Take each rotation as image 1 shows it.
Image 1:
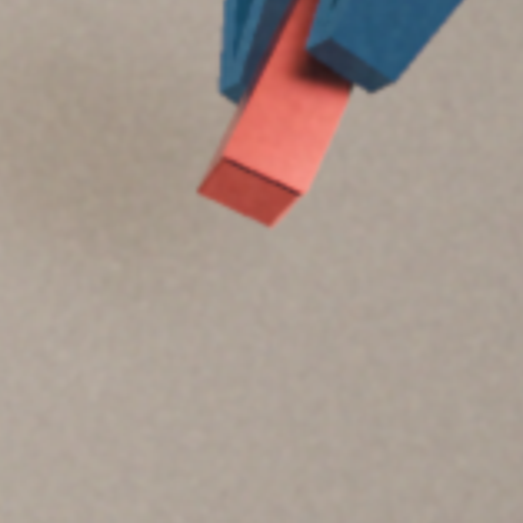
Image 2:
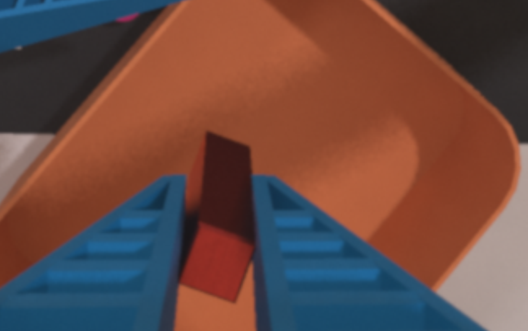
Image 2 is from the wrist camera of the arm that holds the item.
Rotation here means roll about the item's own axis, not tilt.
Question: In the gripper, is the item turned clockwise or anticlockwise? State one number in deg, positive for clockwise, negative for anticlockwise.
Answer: -19

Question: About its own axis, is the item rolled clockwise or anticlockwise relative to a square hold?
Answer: anticlockwise
